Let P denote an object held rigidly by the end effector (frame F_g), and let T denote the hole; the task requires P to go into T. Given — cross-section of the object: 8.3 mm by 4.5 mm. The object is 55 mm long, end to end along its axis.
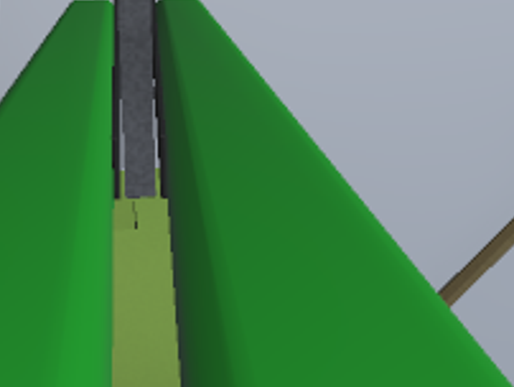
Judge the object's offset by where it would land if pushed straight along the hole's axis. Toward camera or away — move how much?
1.1 mm toward the camera.
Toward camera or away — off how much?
1.1 mm away from the camera.
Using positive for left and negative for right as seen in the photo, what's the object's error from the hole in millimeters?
-3.8 mm
